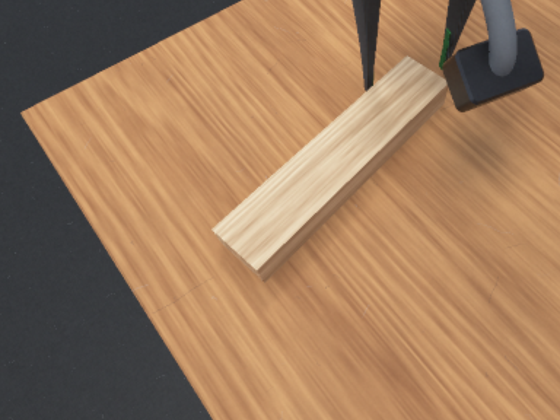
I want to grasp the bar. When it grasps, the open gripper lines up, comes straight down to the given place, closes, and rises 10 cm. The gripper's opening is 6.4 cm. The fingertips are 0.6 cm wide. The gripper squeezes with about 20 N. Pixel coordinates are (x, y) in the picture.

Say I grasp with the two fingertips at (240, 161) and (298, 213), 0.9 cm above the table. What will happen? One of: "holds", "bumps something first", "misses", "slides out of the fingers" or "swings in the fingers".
bumps something first
